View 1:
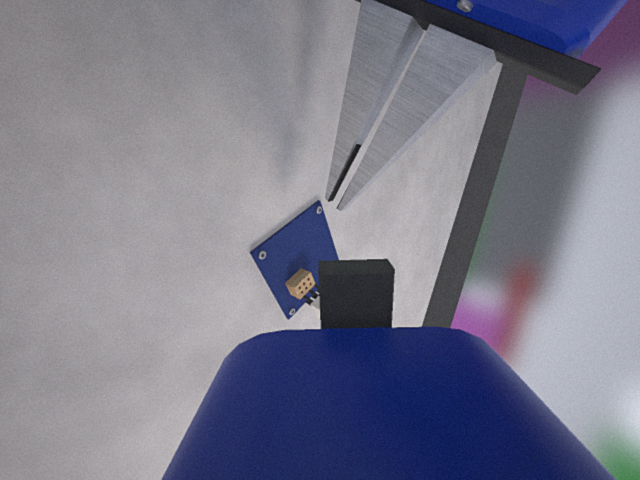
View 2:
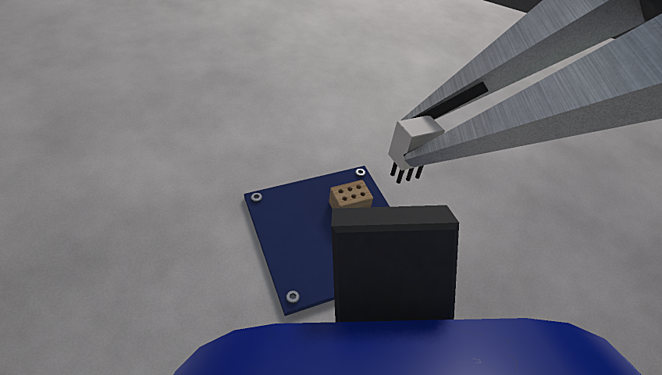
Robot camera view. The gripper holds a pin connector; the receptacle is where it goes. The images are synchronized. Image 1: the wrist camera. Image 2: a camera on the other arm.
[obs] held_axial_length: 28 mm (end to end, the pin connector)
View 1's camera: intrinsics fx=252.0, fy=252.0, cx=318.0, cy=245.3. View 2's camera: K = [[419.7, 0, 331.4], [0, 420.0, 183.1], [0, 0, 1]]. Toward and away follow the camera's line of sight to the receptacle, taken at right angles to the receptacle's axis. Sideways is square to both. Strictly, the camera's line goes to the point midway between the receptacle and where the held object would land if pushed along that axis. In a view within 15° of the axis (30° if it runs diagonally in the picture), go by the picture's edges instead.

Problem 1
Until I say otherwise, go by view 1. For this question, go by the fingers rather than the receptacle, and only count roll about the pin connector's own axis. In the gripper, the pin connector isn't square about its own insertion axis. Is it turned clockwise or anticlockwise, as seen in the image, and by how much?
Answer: anticlockwise, 25°
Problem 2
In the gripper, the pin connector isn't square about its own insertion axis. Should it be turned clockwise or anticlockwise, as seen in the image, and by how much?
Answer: clockwise, 25°
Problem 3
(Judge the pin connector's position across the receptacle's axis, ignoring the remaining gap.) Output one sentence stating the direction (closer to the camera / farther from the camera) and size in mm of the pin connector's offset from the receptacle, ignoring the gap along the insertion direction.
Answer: The pin connector is 23.5 mm closer to the camera.
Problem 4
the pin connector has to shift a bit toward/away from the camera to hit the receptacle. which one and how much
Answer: away, 23.5 mm
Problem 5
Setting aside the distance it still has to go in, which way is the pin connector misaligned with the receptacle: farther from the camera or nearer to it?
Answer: Nearer
